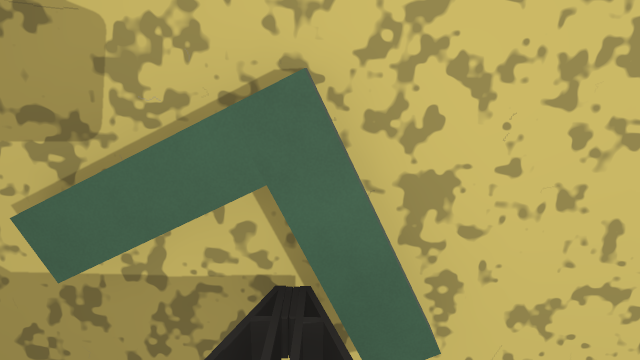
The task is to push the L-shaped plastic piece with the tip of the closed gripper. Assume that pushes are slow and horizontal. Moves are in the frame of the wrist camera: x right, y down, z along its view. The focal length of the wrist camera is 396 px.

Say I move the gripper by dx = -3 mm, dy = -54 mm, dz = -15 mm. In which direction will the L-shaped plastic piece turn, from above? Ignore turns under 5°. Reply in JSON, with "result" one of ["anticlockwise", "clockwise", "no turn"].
{"result": "anticlockwise"}
